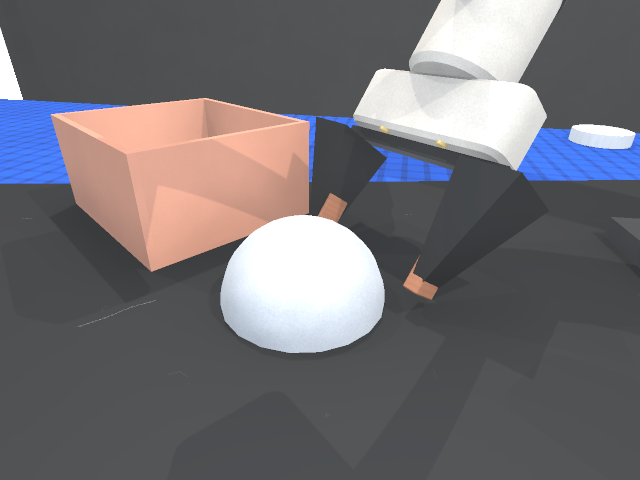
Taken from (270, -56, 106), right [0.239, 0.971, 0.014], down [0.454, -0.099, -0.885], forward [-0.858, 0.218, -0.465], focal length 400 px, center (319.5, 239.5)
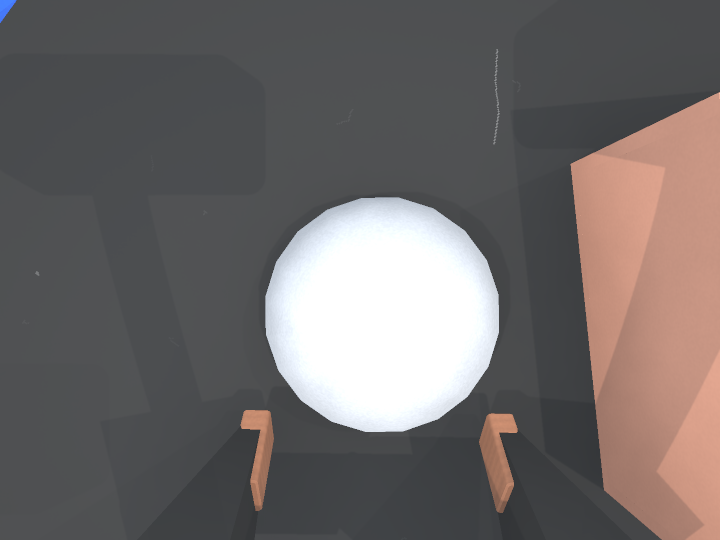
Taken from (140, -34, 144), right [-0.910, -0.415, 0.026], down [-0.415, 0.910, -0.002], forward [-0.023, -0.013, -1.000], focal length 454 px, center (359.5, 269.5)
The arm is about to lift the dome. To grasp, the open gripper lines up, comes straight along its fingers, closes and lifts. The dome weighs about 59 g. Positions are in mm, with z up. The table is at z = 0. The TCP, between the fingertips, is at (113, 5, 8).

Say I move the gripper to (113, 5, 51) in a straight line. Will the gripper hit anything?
No
